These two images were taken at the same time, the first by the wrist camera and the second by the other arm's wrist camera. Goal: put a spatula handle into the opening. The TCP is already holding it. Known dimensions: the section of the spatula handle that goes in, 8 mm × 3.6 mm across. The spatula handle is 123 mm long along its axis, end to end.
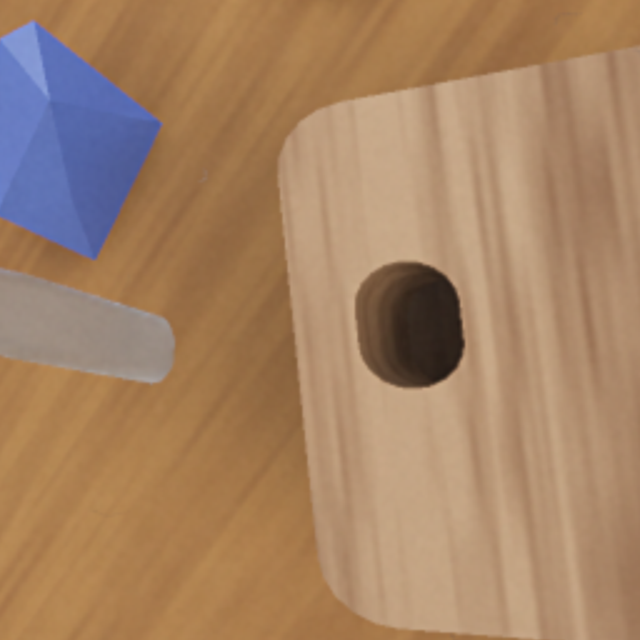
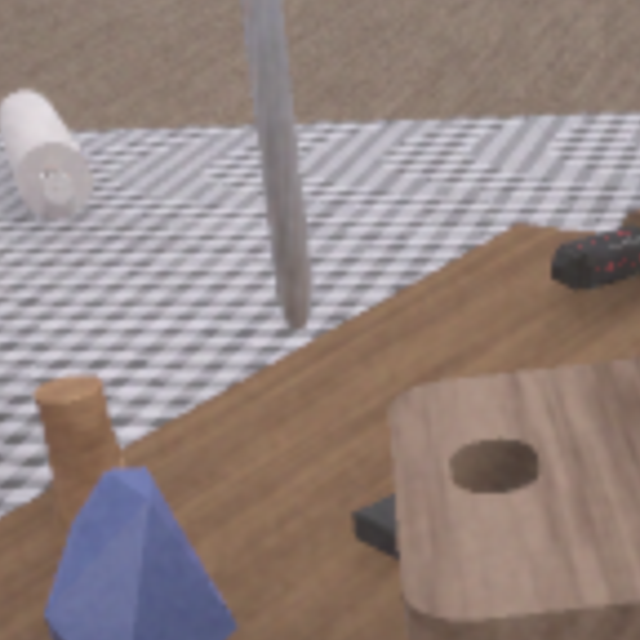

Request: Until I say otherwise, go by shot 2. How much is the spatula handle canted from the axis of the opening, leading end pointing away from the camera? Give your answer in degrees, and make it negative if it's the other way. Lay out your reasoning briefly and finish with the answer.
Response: If it were straight, the spatula handle would be seen about 70° from end-on
It's seen about 73° from end-on
Its back end leans 73 - 70 = 3° away from the camera, so its leading end points toward the camera
Answer: -3
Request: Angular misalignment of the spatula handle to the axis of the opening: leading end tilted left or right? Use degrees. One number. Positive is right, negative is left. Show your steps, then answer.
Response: Leading end at (299, 323)
30 mm back along its center line: (268, 63)
If it were straight, that would be at (259, 67)
The difference has a component of 8.4 px right
At about 8.99 px/mm, that's 8.4 / 8.99 = 0.9 mm
Its back end leans asin(0.9 / 30) = 2° that way, so its leading end points left
Answer: -2
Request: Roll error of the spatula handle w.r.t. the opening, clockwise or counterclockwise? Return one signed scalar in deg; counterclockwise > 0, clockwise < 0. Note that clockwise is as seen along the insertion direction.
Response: -8
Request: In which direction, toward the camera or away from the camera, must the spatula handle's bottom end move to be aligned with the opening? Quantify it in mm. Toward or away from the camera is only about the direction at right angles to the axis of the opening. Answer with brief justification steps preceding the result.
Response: Leading end at (299, 323), opening at (494, 465)
Gap along the axis ≈ 23.2 mm
Pushed straight in, it lands at (325, 493)
Its miss has a component of 7.1 px toward the camera
Scale that way ≈ 3.48 px/mm
Offset = 7.1 / 3.48 = 2.0 mm
Answer: Away, 2.0 mm
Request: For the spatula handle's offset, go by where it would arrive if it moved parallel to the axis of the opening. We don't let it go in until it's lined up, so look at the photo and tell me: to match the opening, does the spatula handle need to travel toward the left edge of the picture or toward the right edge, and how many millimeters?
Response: Toward the right edge, 22.2 mm
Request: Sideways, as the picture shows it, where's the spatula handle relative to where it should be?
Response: Too far left
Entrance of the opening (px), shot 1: (408, 324)
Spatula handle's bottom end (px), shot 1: (164, 352)
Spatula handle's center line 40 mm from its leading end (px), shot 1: (21, 316)
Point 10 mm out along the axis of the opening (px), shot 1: (391, 321)
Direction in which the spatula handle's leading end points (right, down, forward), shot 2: [0.07, 0.88, 0.46]
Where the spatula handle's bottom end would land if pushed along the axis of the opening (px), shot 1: (225, 354)
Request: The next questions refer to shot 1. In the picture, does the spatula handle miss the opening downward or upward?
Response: It misses downward in the picture.
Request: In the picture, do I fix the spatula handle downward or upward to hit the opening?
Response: Fix it upward in the picture.
